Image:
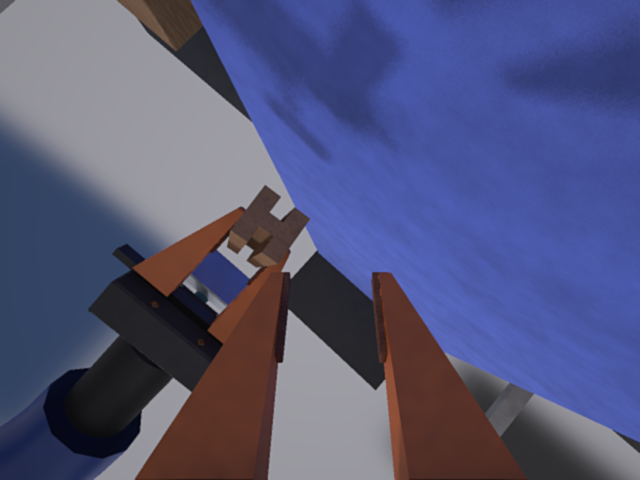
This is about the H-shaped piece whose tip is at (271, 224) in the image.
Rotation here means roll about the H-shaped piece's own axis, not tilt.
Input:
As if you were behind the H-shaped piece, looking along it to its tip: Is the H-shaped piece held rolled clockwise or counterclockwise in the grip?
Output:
clockwise
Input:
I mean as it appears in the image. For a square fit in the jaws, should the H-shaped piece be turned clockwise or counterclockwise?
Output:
clockwise
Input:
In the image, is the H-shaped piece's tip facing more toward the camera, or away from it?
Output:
toward
